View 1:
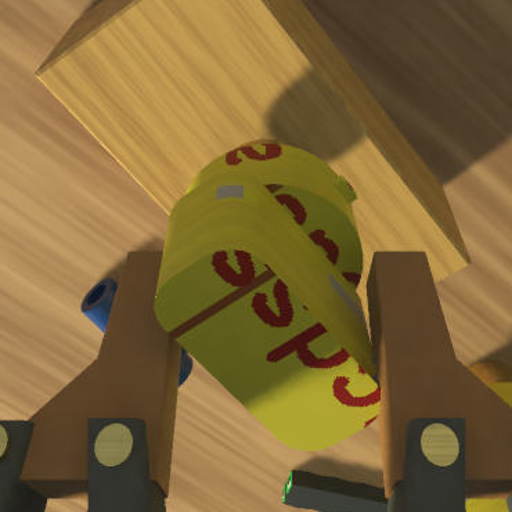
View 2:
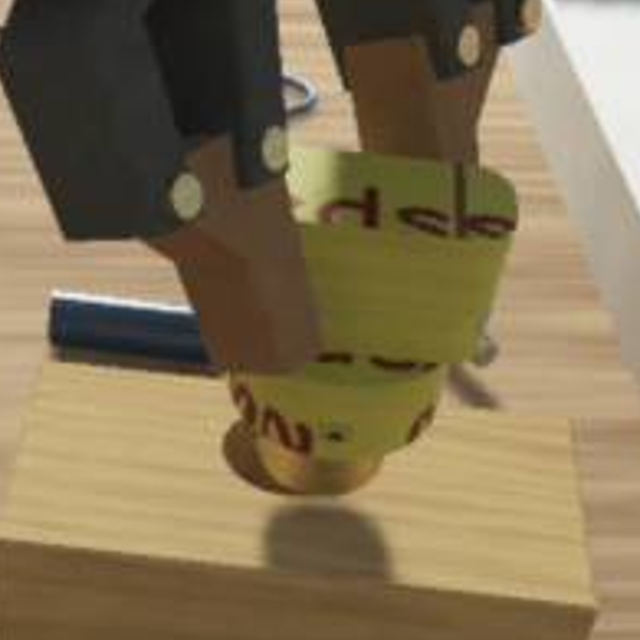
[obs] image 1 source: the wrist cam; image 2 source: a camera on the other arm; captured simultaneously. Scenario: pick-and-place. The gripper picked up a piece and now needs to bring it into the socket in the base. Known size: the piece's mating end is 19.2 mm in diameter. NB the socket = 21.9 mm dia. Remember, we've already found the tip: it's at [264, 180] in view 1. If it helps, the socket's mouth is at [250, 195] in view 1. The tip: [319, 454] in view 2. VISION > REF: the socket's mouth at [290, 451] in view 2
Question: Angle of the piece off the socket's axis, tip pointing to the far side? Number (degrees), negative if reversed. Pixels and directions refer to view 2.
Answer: 3
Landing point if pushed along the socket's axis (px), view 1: [265, 165]
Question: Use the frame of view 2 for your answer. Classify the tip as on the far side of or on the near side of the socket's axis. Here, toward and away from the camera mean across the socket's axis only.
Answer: Near side
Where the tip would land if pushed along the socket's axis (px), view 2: [314, 482]
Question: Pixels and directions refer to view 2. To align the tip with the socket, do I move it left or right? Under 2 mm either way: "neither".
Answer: Left
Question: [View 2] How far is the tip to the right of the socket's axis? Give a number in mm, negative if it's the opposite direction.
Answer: 4.6
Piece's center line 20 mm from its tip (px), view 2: [340, 347]
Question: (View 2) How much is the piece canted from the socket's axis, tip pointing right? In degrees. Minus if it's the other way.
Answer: -1
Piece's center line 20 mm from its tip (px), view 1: [267, 244]
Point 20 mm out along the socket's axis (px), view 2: [307, 343]
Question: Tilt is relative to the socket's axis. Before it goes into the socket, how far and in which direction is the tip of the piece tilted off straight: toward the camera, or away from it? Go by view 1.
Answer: 2° away from the camera
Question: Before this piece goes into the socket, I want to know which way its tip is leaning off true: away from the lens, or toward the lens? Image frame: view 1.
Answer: Away from the lens
